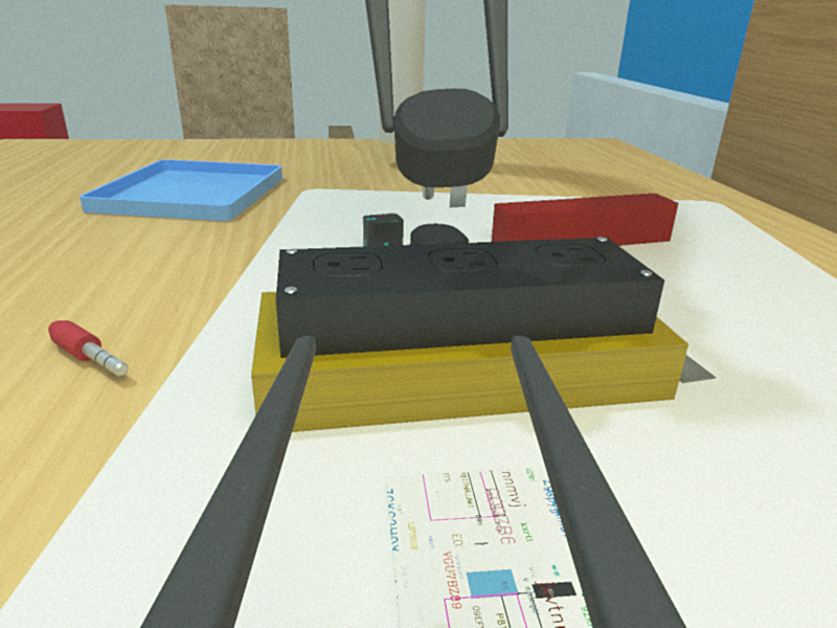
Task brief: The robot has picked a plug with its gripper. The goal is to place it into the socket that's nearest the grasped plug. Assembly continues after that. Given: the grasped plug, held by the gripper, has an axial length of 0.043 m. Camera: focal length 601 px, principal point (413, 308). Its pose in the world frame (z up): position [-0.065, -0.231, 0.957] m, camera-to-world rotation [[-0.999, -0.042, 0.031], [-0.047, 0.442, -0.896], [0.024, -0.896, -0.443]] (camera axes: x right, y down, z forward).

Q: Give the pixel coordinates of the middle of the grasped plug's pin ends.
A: (442, 195)
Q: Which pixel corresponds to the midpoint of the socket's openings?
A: (462, 258)
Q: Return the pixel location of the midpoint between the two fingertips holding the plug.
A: (446, 132)
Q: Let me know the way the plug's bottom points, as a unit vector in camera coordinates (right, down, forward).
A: [0.00, 0.49, 0.87]
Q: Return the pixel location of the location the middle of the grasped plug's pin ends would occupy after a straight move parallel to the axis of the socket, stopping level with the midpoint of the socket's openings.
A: (439, 265)
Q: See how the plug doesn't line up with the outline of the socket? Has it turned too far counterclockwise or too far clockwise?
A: clockwise
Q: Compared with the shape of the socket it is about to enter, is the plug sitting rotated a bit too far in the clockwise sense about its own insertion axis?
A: Yes
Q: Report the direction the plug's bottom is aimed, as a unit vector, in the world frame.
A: [0.00, -0.56, -0.83]
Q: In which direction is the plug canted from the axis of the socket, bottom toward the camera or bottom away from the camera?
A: Away
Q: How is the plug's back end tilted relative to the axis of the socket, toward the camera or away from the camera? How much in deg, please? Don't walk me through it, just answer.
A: Toward, 34.2°
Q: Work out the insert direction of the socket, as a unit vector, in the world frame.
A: [0.00, 0.00, -1.00]
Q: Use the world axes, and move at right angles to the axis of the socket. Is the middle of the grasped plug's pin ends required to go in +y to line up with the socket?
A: No
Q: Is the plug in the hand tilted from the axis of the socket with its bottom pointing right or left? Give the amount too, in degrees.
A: Left, 1.1°
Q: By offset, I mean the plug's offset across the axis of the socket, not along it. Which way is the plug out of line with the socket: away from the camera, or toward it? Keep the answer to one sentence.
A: It is out of line toward the camera.
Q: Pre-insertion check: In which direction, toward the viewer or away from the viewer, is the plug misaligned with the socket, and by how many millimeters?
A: Toward the viewer, 8.5 mm
